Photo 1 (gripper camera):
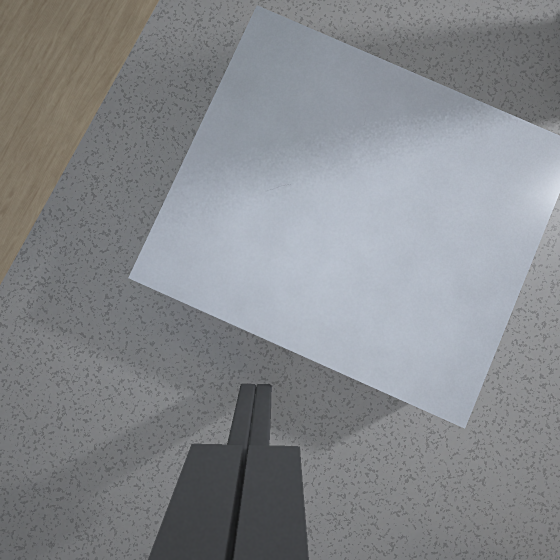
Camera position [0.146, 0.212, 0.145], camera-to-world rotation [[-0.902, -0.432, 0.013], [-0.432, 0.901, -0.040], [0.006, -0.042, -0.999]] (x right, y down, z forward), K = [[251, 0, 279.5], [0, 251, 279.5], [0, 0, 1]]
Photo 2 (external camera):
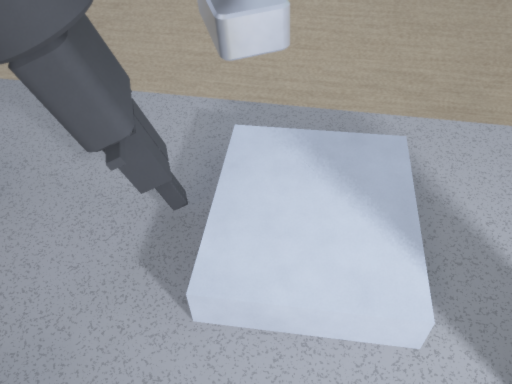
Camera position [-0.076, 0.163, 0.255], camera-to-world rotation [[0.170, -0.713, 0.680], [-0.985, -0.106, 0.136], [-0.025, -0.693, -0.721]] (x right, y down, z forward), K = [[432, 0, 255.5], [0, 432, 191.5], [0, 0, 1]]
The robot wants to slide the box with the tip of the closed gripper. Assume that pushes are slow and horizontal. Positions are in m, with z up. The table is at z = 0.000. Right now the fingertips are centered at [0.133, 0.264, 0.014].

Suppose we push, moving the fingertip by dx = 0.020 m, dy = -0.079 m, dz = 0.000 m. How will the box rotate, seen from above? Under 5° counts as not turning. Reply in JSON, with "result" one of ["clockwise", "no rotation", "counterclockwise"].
{"result": "clockwise"}

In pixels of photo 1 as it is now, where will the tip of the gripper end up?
[287, 238]

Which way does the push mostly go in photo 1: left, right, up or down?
up

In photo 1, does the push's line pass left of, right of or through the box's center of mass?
Left of it

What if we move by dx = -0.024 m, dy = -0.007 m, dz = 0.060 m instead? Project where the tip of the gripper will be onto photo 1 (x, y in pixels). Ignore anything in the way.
[325, 498]
